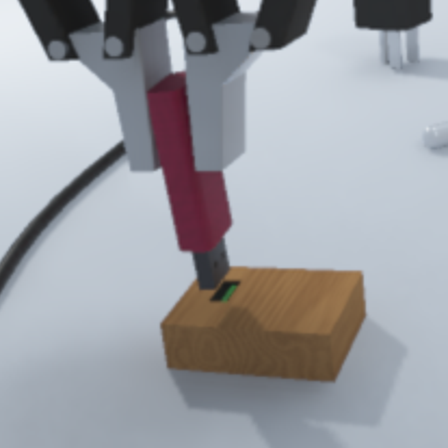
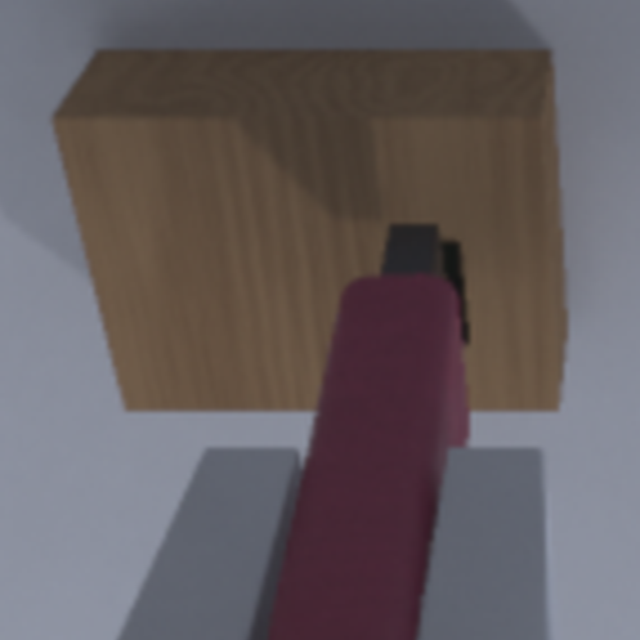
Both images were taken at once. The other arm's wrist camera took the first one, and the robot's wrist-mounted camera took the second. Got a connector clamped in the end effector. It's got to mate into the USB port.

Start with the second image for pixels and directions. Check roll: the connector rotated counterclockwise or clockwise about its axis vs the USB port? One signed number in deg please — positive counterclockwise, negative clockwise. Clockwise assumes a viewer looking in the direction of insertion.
0
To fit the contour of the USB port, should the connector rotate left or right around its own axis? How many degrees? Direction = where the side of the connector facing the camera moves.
0°
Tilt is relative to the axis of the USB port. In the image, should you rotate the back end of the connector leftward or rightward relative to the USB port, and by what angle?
Leftward, 3°
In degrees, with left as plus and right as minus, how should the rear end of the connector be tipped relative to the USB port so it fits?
+3°
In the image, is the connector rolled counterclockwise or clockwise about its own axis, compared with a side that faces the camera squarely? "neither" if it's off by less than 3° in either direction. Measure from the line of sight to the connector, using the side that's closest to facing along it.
Counterclockwise
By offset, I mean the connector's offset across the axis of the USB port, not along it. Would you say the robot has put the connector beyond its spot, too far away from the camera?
No
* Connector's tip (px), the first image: (215, 280)
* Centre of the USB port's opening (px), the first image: (225, 290)
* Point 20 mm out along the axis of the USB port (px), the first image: (215, 221)
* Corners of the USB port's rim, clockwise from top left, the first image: (224, 279), (242, 280), (226, 302), (208, 301)
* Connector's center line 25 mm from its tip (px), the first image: (196, 190)
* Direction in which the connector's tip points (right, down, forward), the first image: [0.21, 0.91, 0.37]
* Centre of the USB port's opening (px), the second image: (439, 294)
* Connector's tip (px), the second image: (420, 277)
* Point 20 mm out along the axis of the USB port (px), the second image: (408, 431)
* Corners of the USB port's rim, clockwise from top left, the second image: (406, 239), (460, 239), (471, 346), (418, 346)
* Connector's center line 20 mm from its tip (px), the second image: (398, 422)
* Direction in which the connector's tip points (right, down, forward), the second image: [-0.06, -0.55, 0.84]
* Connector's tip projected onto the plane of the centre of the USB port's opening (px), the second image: (429, 238)
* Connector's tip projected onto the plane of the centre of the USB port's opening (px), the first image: (218, 302)
